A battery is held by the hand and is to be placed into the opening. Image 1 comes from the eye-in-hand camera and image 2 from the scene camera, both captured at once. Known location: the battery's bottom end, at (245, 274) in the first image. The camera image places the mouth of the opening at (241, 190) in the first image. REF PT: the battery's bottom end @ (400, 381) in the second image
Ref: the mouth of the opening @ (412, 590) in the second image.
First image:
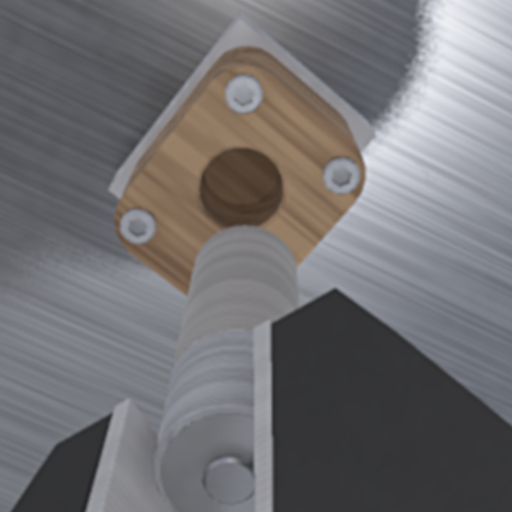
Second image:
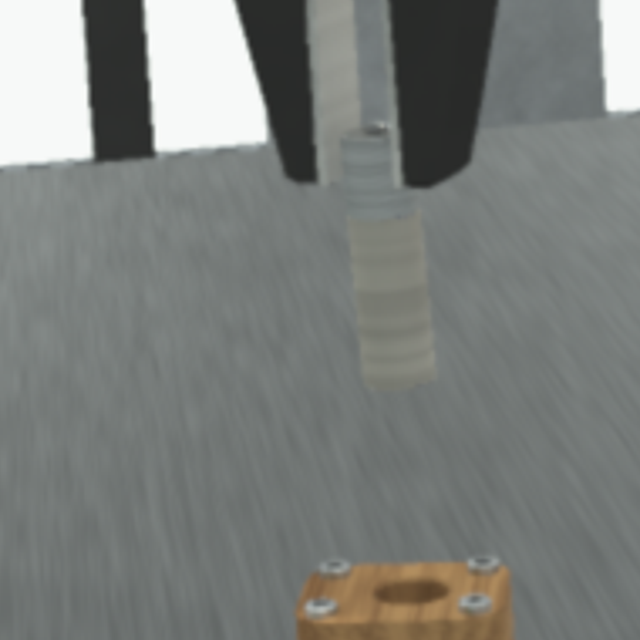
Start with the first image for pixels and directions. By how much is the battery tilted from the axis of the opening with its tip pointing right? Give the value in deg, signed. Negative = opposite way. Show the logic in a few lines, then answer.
Tip at (245, 274)
50 mm back along its center line: (230, 475)
If it were straight, that would be at (242, 464)
The difference has a component of 11.8 px left
At about 11.02 px/mm, that's 11.8 / 11.02 = 1.1 mm
Its back end leans asin(1.1 / 50) = 1° that way, so its tip points right
=> 1

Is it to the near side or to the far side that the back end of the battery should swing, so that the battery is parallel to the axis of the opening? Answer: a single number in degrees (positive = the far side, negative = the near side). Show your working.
If it were straight, the battery would be seen about 20° from end-on
It's seen about 21° from end-on
Its back end leans 21 - 20 = 1° to the far side, so its tip points to the near side
=> -1
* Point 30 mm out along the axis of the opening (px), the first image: (239, 243)
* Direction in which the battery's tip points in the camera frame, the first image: [0.06, -0.45, 0.89]
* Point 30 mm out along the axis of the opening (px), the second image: (402, 442)
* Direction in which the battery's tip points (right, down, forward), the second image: [0.09, 0.99, 0.09]
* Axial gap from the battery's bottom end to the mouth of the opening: 42.5 mm
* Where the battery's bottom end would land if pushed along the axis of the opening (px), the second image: (413, 591)
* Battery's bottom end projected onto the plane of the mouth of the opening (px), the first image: (246, 192)
